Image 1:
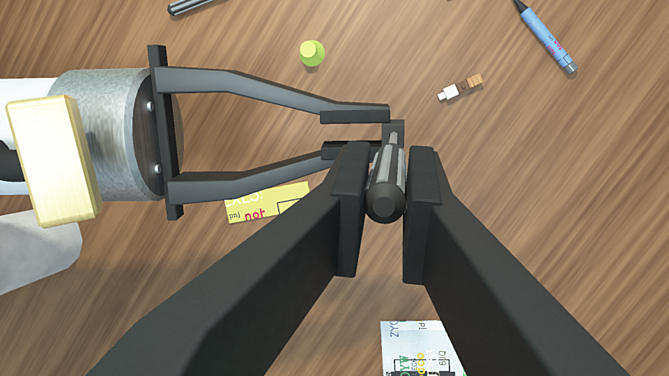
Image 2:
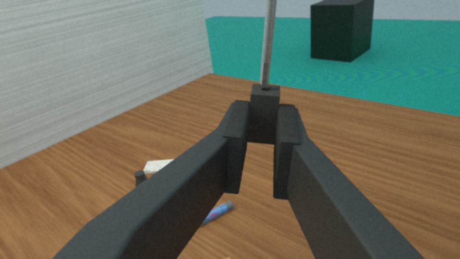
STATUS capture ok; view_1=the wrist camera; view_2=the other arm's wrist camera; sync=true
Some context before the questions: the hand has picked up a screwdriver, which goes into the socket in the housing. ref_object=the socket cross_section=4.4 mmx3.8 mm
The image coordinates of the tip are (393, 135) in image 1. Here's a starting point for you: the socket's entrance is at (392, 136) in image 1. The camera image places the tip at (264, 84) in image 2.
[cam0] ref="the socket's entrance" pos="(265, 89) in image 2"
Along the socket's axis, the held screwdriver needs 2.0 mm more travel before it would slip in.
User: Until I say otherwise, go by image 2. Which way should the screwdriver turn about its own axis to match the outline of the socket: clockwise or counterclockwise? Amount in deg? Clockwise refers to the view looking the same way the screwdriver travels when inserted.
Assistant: Can't tell exactly from this view: somewhere between 12 deg clockwise and 19 deg counterclockwise. I'd look again from closer, or from another side.
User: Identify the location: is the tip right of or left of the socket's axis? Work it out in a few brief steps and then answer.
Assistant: Tip at (264, 84), socket at (265, 89)
Gap along the axis ≈ 2.0 mm
Pushed straight in, it lands at (263, 88)
Its miss has a component of 2.2 px left
Scale that way ≈ 2.34 px/mm
Offset = 2.2 / 2.34 = 0.9 mm
=> left
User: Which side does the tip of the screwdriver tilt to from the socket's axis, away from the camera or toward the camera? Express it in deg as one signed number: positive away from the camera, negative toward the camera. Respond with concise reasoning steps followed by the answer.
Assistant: If it were straight, the screwdriver would be seen about 69° from end-on
It's seen about 69° from end-on
Its back end leans 69 - 69 = 0°
=> 0
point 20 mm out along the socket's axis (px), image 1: (391, 142)
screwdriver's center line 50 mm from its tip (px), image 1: (391, 152)
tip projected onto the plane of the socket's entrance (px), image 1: (394, 134)
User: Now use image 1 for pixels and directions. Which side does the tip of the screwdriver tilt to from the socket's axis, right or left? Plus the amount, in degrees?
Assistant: 0 deg
